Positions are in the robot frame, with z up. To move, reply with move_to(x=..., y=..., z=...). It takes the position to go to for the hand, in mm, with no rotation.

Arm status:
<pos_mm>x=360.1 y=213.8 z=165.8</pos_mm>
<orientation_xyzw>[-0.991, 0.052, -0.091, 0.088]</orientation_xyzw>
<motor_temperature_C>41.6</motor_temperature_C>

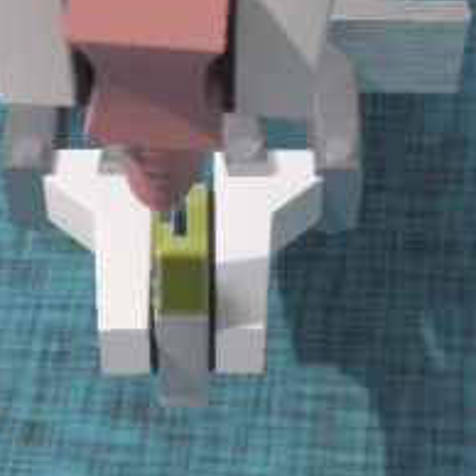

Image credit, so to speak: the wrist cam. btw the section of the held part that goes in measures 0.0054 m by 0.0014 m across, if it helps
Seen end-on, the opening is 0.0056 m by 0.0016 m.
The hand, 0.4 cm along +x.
move_to(x=364.1, y=213.8, z=165.8)
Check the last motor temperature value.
41.6 C
